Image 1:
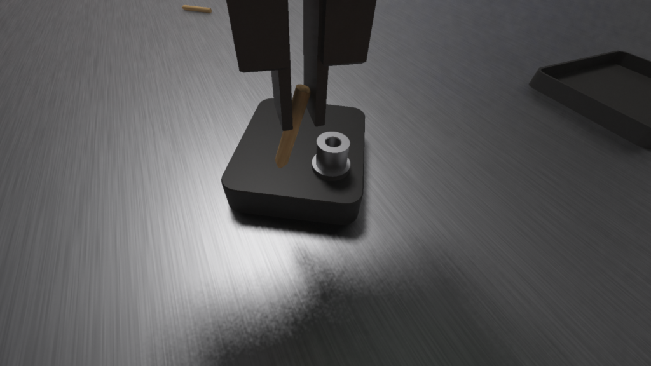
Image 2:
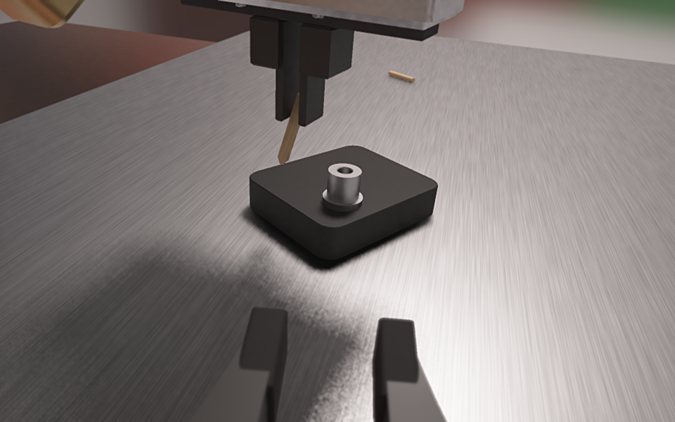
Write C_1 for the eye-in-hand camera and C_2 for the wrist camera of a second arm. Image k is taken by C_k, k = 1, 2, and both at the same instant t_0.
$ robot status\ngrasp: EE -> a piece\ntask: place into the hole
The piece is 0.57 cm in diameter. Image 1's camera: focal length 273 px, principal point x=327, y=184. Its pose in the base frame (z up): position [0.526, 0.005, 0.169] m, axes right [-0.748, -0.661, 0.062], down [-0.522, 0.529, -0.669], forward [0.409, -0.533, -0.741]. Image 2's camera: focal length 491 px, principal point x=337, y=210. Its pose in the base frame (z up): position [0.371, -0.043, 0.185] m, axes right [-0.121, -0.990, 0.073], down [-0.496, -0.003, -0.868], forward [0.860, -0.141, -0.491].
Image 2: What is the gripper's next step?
Swing the piece's upper end 15° left and 8° away from the camera, pivoting on its leading end. Move the piece 32 mm right and 1 mm towards the camera. Then slide it straight in.
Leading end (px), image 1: x=279, y=166
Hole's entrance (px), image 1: x=333, y=141
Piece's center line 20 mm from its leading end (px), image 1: x=291, y=129
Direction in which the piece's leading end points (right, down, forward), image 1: [-0.34, 0.68, 0.65]
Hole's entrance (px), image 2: x=345, y=170
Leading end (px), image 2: x=281, y=163
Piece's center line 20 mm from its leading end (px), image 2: x=292, y=129
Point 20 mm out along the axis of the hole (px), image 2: x=348, y=132
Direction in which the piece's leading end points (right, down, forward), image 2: [-0.33, 0.75, 0.57]
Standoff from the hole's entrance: 1 mm
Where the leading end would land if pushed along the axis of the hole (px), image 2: x=281, y=165
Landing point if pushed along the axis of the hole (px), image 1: x=279, y=168
